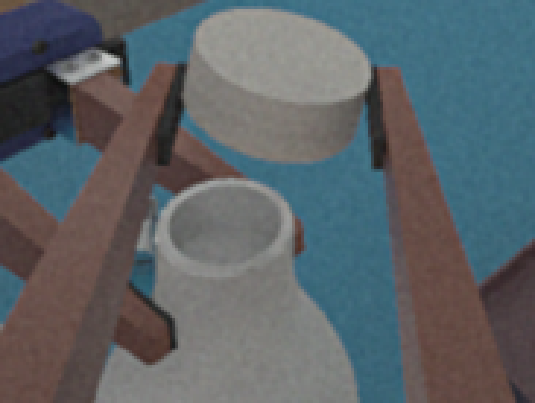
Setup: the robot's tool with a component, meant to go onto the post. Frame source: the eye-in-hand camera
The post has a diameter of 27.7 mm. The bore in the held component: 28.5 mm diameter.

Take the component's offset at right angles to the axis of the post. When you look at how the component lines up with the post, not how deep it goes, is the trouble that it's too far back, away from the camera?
No
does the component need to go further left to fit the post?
yes
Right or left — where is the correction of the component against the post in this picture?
Left
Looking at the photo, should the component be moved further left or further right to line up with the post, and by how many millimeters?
Further left, 9 mm
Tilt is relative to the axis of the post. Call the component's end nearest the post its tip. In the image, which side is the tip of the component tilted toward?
Left
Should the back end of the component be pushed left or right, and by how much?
Left, 12°
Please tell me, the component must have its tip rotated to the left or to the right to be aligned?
To the right.
